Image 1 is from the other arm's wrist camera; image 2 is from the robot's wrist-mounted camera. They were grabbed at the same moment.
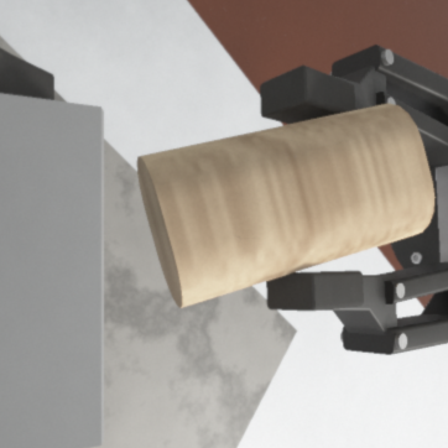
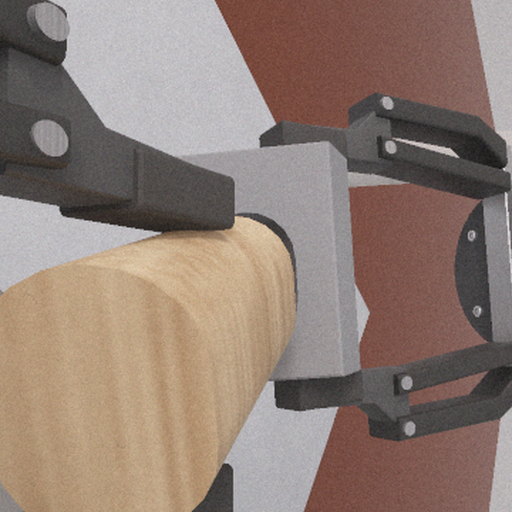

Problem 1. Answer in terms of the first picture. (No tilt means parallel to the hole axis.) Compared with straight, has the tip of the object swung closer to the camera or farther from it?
farther
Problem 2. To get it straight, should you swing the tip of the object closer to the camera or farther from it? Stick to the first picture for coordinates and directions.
closer
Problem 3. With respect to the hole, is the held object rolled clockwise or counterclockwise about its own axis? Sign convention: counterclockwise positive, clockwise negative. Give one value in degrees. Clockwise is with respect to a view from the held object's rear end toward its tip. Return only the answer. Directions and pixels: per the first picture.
-4
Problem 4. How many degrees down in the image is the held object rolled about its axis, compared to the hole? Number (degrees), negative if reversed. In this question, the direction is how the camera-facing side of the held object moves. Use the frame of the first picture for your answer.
-4
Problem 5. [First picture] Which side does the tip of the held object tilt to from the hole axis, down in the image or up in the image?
down
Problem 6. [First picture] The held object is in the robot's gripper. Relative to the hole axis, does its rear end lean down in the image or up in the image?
up
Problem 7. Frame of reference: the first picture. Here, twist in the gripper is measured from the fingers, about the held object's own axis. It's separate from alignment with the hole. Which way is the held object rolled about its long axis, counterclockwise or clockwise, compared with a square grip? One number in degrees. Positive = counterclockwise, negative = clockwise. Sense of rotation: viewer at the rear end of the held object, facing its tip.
+1
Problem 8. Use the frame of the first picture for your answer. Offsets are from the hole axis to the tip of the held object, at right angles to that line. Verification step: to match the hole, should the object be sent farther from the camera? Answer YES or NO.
YES
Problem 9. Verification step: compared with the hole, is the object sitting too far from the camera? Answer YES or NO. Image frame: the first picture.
NO
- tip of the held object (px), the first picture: [158, 233]
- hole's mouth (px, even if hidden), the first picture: [80, 250]
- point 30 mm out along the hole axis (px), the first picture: [196, 250]
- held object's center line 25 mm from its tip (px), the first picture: [250, 209]
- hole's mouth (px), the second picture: [246, 282]
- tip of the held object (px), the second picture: [236, 293]
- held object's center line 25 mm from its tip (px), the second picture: [206, 319]
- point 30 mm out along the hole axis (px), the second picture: [188, 275]
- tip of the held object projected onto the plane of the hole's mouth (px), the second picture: [265, 296]
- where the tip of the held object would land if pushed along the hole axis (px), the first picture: [84, 232]
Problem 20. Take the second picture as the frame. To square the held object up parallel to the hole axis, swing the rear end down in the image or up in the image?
up
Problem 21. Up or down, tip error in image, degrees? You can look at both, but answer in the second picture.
Up 13°
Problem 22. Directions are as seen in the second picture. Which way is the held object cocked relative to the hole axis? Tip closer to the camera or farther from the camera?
farther
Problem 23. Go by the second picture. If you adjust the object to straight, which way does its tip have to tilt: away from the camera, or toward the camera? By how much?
Toward the camera, 13 degrees
